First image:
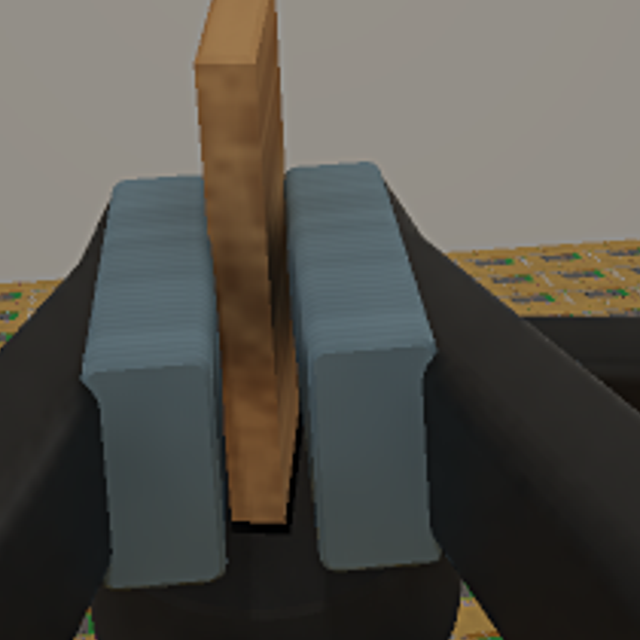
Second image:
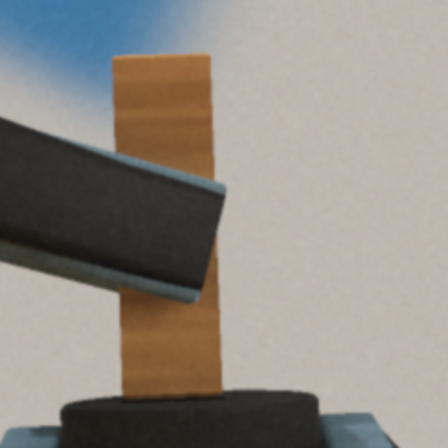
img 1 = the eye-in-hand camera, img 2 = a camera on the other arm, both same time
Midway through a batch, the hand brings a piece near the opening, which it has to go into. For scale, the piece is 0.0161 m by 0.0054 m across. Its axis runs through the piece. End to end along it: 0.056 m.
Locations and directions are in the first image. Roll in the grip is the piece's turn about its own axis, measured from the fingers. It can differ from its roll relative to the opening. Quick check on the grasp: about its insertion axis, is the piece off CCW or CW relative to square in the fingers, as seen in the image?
CW
